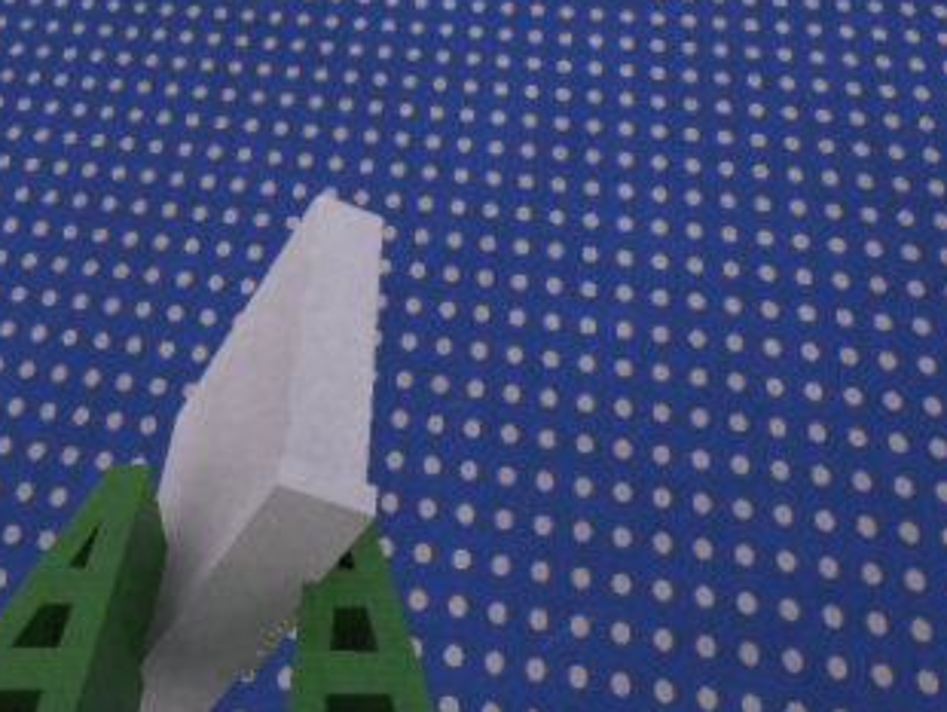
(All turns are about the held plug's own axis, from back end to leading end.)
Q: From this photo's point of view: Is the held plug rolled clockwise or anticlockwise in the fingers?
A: clockwise

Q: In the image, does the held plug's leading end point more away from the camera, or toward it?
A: away

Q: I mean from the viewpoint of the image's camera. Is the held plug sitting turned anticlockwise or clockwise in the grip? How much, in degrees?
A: clockwise, 28°

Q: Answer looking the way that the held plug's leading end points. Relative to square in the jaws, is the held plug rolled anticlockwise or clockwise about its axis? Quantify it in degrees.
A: clockwise, 28°
